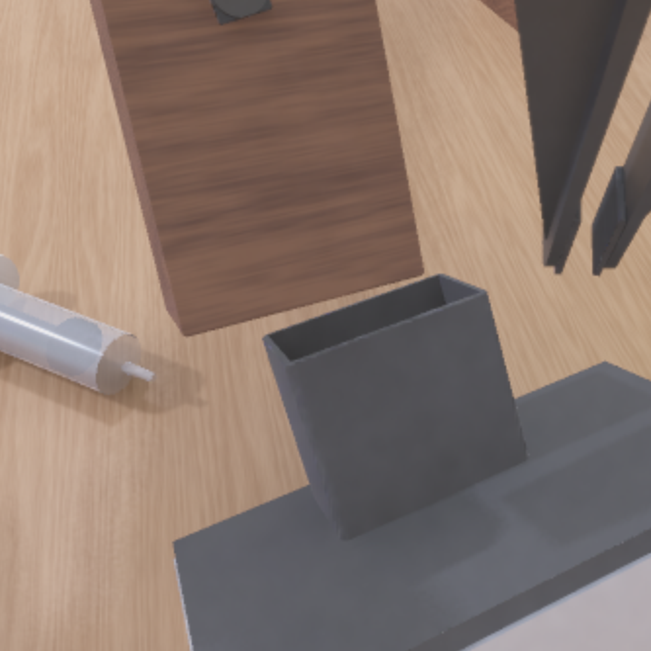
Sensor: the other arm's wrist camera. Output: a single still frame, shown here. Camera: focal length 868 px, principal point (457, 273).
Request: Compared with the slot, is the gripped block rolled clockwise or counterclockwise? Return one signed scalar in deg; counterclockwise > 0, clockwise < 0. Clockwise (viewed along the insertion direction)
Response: 2
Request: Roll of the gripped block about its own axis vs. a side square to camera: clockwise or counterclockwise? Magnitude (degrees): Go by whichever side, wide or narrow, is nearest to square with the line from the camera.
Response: 12° counterclockwise
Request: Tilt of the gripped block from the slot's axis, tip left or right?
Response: Left
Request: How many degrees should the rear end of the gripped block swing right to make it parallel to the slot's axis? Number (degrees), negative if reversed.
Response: -5
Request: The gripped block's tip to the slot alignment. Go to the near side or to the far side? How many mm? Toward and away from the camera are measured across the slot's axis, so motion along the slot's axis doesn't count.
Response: 45.4 mm to the far side
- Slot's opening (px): (371, 314)
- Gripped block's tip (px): (293, 294)
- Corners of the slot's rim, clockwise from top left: (267, 335), (438, 274), (481, 292), (290, 361)
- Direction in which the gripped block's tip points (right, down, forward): [0.16, 0.96, 0.22]
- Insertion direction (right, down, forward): [0.24, 0.94, 0.25]
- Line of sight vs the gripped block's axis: 78°
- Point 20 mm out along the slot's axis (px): (352, 246)
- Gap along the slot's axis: 22.1 mm
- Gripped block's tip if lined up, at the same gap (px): (350, 239)
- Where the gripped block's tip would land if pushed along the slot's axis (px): (321, 384)
